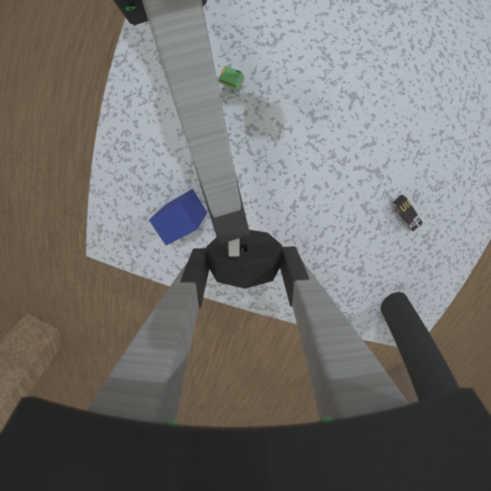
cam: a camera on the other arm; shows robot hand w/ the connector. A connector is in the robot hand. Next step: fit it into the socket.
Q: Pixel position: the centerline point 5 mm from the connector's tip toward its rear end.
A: [234, 244]
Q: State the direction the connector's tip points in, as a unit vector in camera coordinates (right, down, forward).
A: [0.02, 0.94, 0.35]
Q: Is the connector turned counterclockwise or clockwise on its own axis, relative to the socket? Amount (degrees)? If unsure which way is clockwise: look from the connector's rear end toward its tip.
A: Unclear from this view: probably between 4.0 degrees clockwise and 25.0 degrees counterclockwise. A closer look or another angle would help.
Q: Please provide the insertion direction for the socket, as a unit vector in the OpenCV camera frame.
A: [0.01, 0.88, 0.47]
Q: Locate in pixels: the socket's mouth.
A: [242, 247]
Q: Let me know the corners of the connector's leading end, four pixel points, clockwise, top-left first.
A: [229, 250], [239, 250], [239, 256], [228, 256]
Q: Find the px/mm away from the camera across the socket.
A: 0.8
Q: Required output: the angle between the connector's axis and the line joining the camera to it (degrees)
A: 67.8
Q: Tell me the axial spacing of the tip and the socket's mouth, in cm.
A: 0.19
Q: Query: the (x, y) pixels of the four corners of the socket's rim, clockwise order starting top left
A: [237, 244], [247, 243], [247, 251], [236, 252]
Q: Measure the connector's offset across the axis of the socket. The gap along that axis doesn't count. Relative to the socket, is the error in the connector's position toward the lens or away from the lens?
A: Toward the lens
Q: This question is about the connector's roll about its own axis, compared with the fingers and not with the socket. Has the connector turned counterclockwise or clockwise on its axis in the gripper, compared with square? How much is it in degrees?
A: Hard to tell from this view: probably between 15.0 degrees clockwise and 13.0 degrees counterclockwise. A closer look or another angle would help.
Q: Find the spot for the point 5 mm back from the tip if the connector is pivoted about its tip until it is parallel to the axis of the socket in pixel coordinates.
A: [233, 245]
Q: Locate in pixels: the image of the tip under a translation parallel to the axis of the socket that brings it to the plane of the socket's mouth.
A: [234, 256]
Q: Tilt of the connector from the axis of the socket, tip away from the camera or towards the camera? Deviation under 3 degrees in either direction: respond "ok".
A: Towards
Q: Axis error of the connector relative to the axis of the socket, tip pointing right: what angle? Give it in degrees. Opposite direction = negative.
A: -0.3
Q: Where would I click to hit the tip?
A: [234, 253]
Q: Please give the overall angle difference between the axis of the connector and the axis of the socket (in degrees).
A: 7.6
